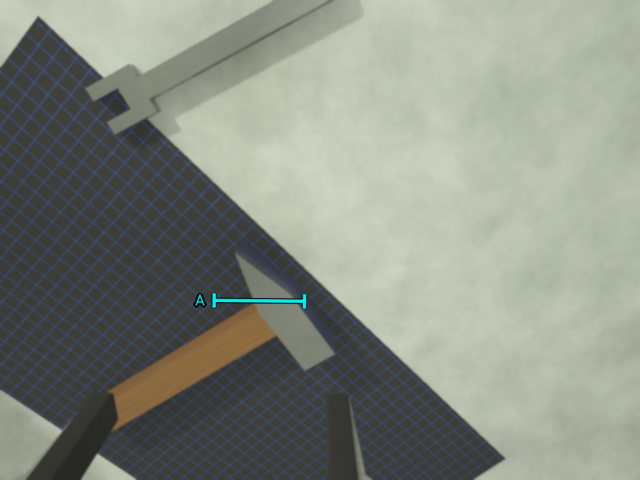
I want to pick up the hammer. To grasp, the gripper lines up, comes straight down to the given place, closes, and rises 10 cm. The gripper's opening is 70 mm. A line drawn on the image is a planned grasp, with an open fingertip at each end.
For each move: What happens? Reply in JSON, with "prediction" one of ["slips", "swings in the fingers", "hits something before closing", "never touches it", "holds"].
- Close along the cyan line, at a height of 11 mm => {"prediction": "hits something before closing"}
